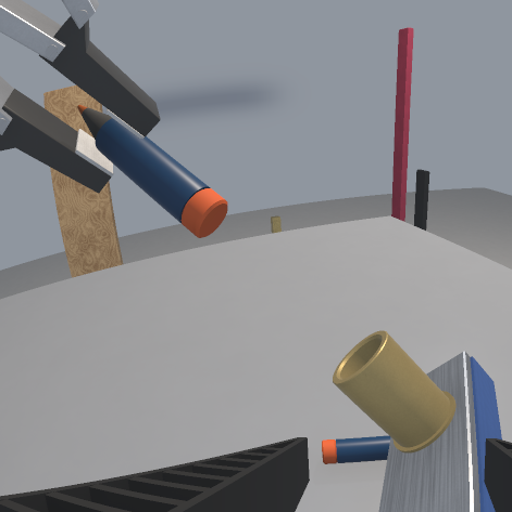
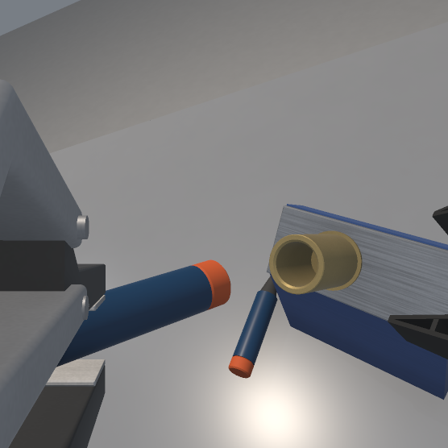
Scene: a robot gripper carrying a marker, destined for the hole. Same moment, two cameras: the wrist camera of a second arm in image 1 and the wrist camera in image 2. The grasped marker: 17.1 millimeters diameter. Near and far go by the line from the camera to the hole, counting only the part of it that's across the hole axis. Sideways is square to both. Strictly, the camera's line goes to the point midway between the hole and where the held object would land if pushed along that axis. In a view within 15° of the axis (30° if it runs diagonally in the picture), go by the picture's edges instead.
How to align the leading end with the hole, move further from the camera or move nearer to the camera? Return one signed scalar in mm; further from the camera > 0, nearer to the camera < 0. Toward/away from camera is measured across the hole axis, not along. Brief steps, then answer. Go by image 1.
Image 1: leading end at (213, 220), hole at (358, 356)
Image 2: leading end at (217, 281), hole at (295, 264)
Let g be the gap along the axis, d the offset away from image 1's camera, and s the offset to the right in image 1
s ≈ -4.6 mm
In image 1 it looks 72.6 mm out along the axis: 0.95 g + 0.31 d = 72.6
In image 2 it looks 28.6 mm out along the axis: 0.47 g + 0.88 d + 0.11 s = 28.6
Solving: g = 79.5 mm, d = -9.4 mm
=> 9.4
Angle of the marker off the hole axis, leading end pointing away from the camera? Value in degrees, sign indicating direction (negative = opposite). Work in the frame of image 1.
-15
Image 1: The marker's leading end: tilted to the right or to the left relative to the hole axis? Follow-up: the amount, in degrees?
8° right
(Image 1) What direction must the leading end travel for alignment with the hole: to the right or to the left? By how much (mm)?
4.6 mm right
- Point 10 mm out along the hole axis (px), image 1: (342, 339)
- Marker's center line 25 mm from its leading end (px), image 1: (170, 184)
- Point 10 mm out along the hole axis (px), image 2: (285, 265)
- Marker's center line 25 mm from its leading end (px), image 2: (161, 300)
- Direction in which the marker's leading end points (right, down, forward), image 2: [0.81, -0.19, 0.55]
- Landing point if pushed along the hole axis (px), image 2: (313, 269)
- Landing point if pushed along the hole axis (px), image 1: (355, 369)
